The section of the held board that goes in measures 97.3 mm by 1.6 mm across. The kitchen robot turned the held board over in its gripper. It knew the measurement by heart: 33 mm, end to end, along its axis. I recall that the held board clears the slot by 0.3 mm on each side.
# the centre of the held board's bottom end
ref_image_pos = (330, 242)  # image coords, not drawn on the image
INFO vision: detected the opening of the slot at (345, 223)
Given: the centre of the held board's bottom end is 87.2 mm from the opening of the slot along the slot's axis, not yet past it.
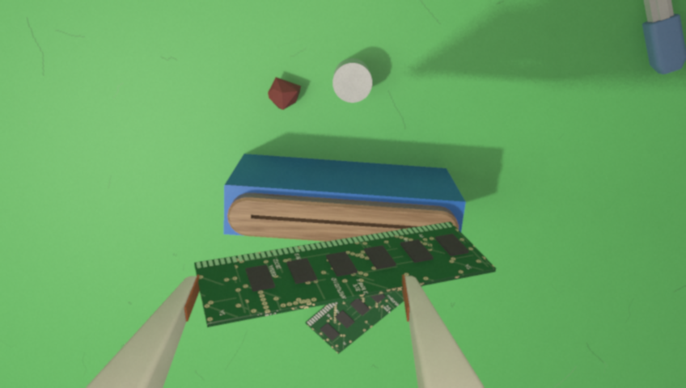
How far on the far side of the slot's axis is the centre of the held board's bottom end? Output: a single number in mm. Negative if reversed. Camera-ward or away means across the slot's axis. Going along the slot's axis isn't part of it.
-27
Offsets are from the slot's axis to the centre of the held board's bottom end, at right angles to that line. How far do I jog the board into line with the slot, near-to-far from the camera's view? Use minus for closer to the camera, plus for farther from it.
+27 mm
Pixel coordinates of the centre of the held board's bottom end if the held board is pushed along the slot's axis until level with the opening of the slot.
(334, 173)
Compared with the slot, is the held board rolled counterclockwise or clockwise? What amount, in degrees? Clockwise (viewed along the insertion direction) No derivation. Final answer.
counterclockwise, 4°
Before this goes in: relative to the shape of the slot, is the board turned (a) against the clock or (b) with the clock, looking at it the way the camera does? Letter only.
a
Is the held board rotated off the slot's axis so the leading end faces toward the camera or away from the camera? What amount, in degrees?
toward, 9°
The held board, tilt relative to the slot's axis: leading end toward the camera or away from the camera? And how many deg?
toward, 9°
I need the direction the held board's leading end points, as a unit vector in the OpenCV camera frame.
[-0.33, -0.44, 0.84]
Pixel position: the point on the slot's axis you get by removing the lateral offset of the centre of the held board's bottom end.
(346, 307)
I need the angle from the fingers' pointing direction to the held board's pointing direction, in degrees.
19°
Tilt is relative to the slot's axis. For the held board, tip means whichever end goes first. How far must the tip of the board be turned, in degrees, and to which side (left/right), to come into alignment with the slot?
19 degrees, right
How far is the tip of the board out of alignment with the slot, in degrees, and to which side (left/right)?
19 degrees, left
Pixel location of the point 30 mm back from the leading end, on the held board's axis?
(359, 289)
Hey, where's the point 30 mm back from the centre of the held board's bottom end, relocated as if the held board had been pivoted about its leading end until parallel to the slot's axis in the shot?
(328, 279)
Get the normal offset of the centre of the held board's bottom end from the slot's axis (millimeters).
27 mm
